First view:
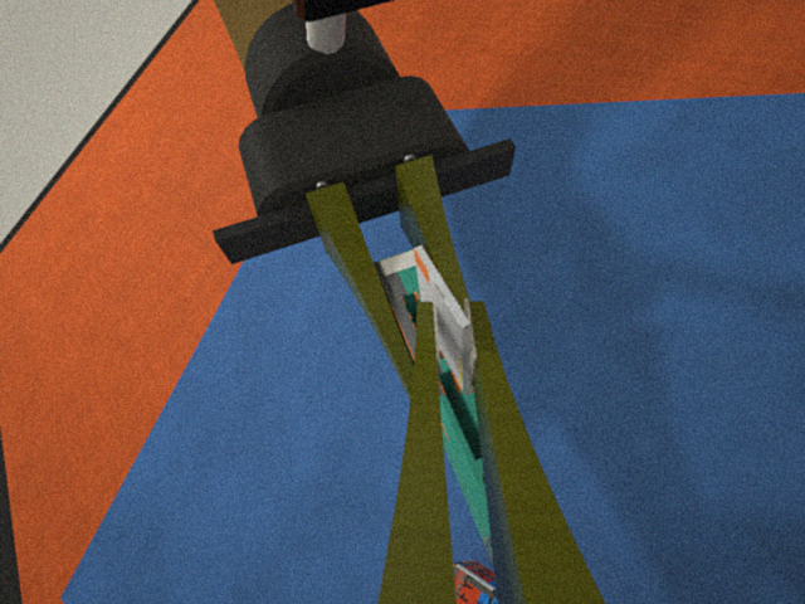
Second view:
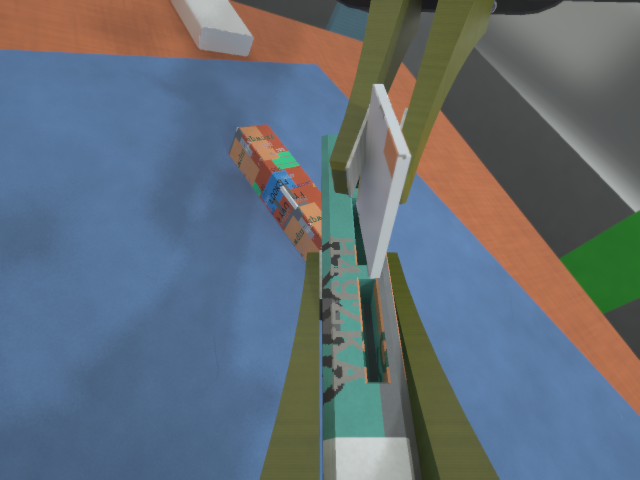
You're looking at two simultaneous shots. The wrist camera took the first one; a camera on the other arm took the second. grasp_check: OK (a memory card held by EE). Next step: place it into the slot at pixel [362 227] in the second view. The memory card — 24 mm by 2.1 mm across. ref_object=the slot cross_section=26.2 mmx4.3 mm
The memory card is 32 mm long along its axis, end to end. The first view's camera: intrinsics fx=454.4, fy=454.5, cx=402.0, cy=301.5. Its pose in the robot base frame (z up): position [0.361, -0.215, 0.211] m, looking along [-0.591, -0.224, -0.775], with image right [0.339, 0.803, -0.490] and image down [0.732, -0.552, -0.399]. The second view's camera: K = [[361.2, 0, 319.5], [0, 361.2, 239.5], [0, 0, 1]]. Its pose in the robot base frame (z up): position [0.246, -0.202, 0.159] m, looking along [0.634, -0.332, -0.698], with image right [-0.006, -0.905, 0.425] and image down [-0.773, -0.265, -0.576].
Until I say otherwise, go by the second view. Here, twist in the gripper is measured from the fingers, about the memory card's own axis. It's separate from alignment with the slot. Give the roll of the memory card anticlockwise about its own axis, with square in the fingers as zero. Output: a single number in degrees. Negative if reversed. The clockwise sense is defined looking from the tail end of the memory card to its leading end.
23
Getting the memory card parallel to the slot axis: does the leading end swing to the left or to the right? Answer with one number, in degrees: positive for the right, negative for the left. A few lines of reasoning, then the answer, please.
Leading end at (366, 238)
30 mm back along its center line: (387, 125)
If it were straight, that would be at (383, 126)
The difference has a component of 4.7 px to the right
At about 5.67 px/mm, that's 4.7 / 5.67 = 0.8 mm
Its tail end leans asin(0.8 / 30) = 2° that way, so its leading end points to the left
So: 2
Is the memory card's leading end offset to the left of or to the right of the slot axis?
right
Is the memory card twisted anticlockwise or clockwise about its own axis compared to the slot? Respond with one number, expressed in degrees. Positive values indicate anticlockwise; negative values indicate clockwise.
4
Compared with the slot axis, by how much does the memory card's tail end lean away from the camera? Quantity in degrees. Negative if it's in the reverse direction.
1
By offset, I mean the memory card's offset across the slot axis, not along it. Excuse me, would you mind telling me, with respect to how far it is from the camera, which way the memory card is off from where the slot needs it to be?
Too near the camera
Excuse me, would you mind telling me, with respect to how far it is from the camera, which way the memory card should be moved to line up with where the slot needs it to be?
Farther from the camera
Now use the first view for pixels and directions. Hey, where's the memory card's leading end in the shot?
(445, 352)
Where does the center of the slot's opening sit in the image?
(462, 411)
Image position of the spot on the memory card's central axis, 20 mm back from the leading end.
(442, 313)
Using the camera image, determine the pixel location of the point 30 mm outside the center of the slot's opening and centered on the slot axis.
(464, 361)
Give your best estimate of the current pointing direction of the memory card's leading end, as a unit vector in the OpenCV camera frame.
[0.12, 0.55, 0.83]
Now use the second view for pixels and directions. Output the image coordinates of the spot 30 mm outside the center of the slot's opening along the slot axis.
(373, 136)
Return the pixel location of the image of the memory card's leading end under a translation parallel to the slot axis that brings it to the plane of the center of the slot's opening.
(362, 265)
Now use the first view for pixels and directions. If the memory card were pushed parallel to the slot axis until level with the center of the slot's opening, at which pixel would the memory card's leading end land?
(446, 369)
